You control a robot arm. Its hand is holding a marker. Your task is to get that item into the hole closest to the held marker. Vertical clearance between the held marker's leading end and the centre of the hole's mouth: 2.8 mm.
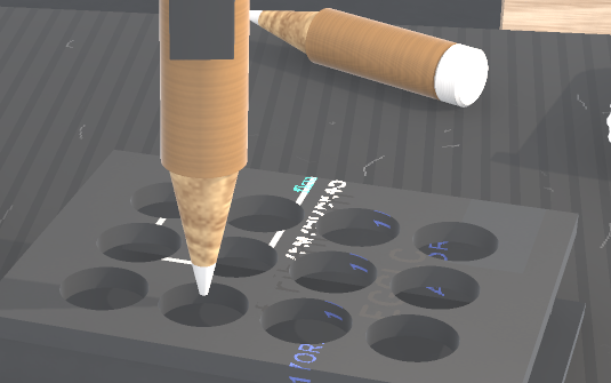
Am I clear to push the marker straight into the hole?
Yes. It's lined up and straight, so push it straight in.
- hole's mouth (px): (203, 304)
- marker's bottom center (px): (203, 293)
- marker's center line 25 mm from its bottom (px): (203, 189)
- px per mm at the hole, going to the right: 4.6
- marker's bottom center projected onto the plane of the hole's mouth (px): (203, 304)
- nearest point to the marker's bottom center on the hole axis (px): (203, 292)
